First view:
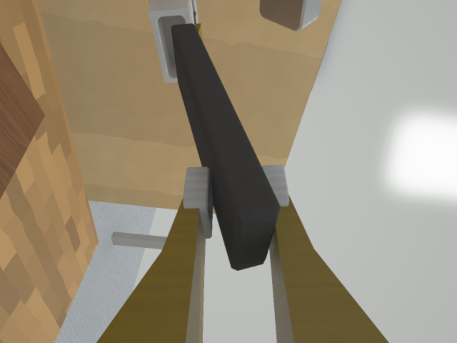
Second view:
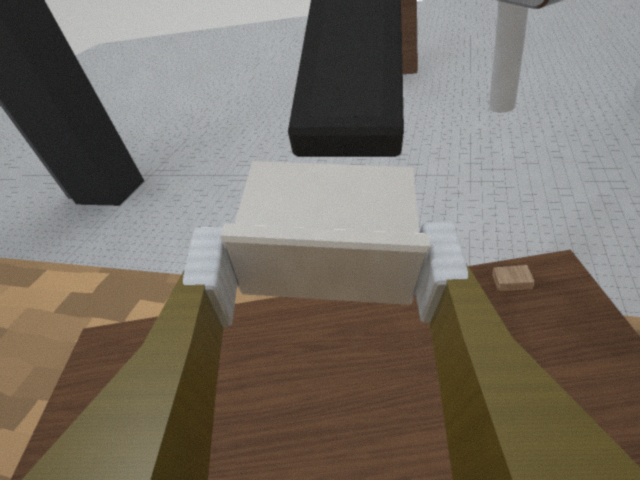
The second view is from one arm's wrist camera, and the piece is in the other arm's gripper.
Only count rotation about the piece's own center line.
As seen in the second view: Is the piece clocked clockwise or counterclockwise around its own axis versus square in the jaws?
Counterclockwise
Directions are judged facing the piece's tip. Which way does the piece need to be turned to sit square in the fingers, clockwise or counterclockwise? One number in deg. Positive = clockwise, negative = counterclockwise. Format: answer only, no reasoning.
3
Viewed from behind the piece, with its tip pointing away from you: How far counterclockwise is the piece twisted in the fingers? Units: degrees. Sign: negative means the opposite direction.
-3
